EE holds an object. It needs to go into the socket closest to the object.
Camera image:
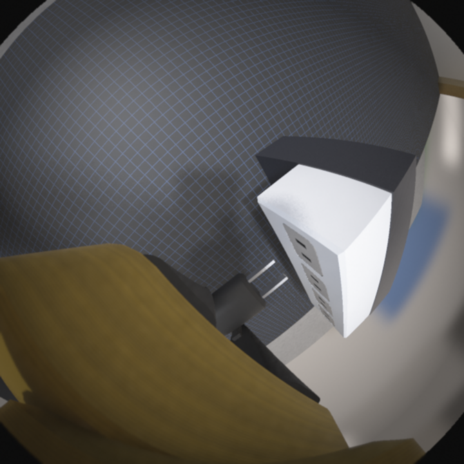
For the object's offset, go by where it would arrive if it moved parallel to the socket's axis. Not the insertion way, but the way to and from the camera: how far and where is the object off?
6 mm too far from the camera

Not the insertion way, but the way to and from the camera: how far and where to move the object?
6 mm closer to the camera

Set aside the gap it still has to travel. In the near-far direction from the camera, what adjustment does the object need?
Move it nearer the camera.

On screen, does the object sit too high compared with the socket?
Yes

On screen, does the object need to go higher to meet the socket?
No
